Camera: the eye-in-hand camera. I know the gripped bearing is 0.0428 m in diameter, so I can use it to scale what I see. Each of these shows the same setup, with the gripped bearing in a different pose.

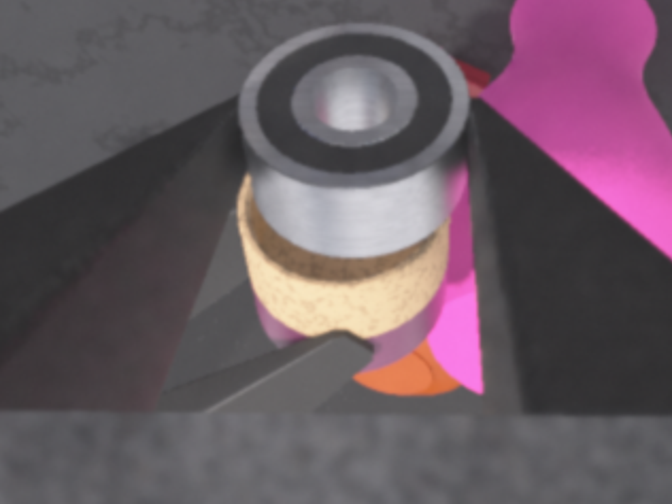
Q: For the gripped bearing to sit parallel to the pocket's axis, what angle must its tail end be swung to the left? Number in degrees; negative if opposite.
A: 0.0
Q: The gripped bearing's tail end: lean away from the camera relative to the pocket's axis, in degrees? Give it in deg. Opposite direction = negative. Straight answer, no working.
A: 0.0
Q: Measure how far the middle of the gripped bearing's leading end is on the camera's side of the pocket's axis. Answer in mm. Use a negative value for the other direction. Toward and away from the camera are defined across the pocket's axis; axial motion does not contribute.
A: 13.7
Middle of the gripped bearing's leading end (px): (359, 166)
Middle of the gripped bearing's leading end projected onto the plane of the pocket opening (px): (364, 244)
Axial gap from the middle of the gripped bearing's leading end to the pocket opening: 26.0 mm

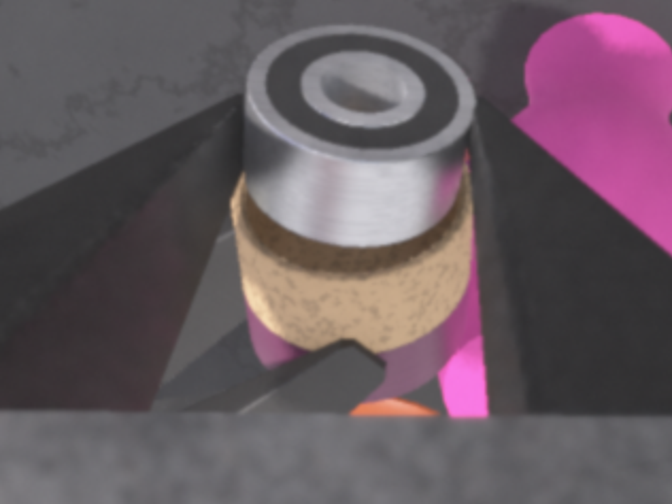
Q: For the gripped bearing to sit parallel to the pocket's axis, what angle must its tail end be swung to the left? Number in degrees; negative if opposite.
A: 8.3
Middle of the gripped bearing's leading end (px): (352, 166)
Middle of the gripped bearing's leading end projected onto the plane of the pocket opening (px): (353, 187)
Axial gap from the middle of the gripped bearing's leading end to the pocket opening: 5.7 mm

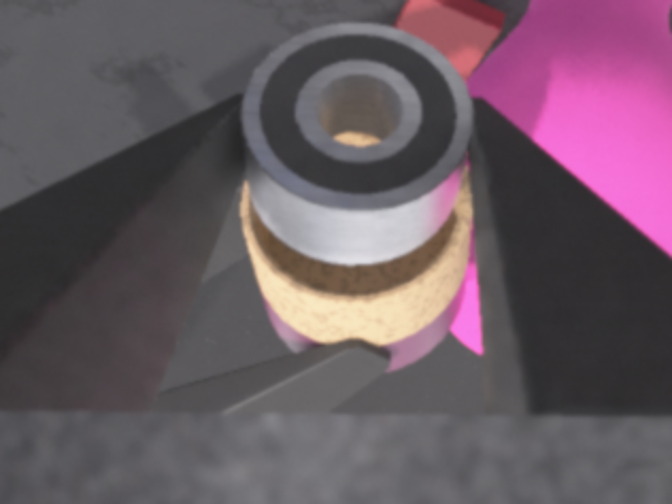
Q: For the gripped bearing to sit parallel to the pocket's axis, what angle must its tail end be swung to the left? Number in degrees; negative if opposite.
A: 5.4
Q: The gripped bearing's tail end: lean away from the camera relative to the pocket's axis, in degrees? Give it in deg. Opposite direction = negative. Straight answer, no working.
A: -1.5
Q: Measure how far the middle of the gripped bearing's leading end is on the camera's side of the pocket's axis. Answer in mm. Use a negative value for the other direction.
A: -0.1
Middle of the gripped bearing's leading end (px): (354, 166)
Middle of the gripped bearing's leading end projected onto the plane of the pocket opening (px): (357, 194)
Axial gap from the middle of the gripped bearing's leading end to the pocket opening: 10.6 mm

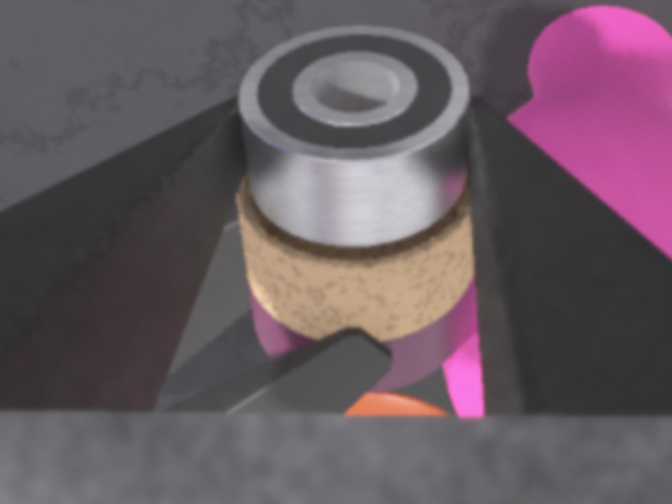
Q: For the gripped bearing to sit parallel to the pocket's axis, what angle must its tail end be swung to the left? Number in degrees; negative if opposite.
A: 0.0
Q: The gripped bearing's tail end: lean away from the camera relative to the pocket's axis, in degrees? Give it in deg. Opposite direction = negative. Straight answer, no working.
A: 0.0
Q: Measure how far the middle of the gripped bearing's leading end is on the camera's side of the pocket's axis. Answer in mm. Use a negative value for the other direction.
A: 0.0
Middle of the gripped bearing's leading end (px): (358, 166)
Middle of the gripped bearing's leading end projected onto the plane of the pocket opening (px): (359, 175)
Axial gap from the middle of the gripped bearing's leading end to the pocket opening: 2.3 mm

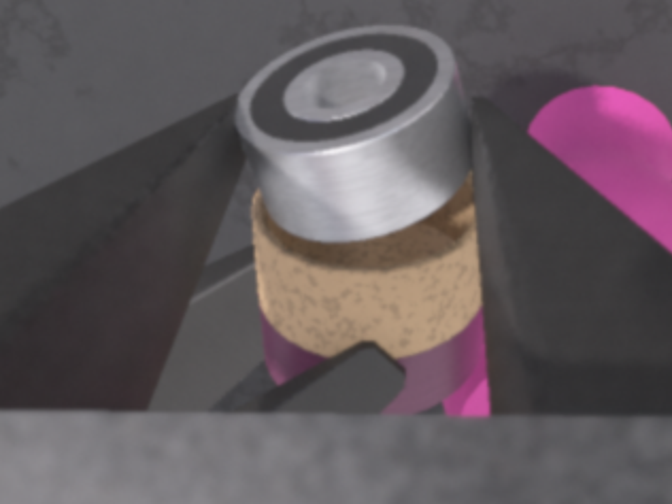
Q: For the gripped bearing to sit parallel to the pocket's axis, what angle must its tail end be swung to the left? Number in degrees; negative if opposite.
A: -13.3
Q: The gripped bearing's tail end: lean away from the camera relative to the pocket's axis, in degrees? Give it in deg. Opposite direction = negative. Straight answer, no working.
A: -4.5
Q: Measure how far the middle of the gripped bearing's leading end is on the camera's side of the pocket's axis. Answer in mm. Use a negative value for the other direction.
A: 3.9
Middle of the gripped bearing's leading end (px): (369, 165)
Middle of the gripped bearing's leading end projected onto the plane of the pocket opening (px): (370, 208)
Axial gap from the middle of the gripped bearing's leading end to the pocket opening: 10.1 mm

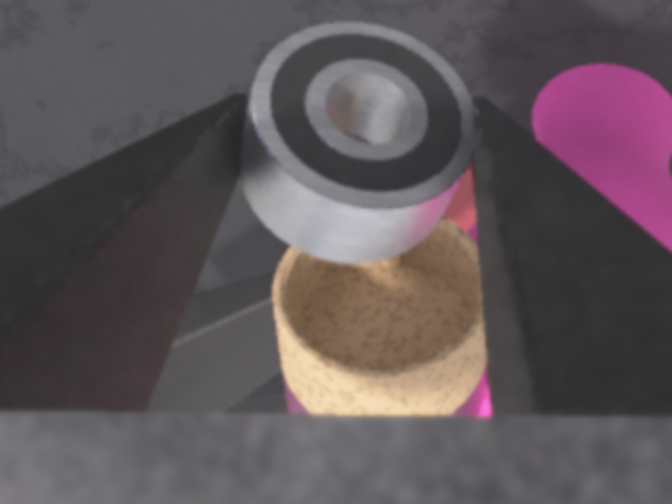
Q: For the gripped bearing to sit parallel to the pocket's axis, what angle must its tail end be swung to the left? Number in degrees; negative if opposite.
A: 13.8
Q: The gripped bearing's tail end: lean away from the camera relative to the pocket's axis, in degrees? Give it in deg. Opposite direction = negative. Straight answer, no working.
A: -14.3
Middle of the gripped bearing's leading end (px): (346, 165)
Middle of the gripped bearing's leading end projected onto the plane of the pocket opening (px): (353, 281)
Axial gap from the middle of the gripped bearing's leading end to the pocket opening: 34.4 mm

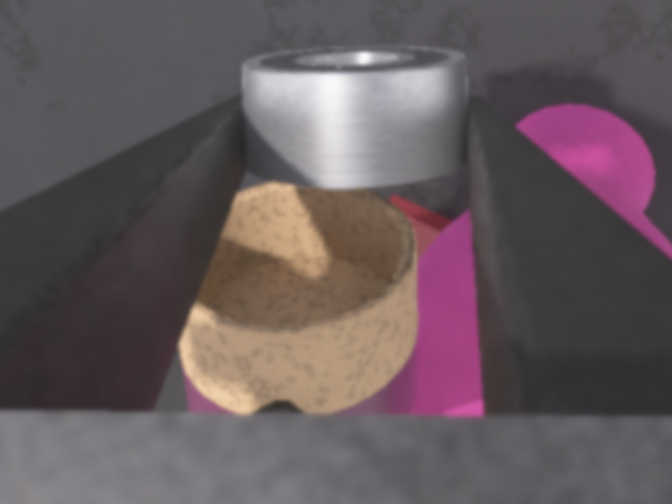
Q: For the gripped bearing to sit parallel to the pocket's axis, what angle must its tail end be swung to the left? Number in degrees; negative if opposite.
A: 1.3
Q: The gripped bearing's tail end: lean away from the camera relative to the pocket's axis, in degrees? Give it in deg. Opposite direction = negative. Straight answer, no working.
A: 18.7
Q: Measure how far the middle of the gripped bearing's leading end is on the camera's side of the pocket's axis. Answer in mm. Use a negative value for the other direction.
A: -2.1
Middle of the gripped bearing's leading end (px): (358, 158)
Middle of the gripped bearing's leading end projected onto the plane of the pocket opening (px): (361, 233)
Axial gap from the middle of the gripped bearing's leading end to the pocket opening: 17.7 mm

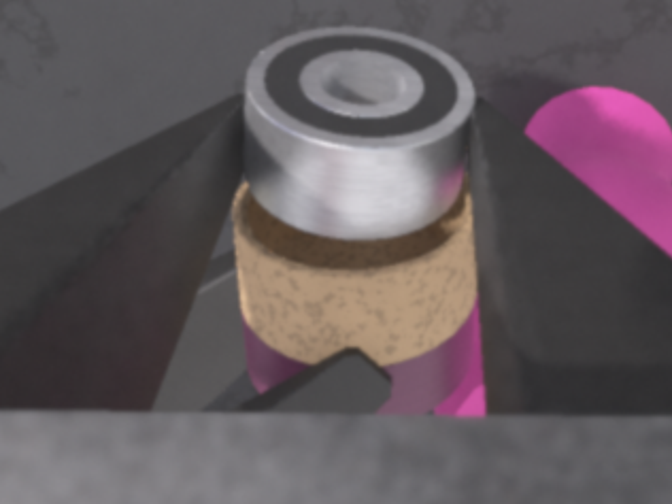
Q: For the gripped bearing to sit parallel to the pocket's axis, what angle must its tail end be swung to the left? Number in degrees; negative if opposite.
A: 5.9
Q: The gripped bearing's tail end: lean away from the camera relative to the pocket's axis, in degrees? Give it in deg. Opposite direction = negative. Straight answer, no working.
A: -6.0
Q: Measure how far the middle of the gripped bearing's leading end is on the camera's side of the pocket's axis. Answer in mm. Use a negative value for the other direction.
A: -2.3
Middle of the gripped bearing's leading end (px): (354, 165)
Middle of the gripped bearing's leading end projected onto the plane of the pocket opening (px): (354, 191)
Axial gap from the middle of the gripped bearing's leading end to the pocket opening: 6.0 mm
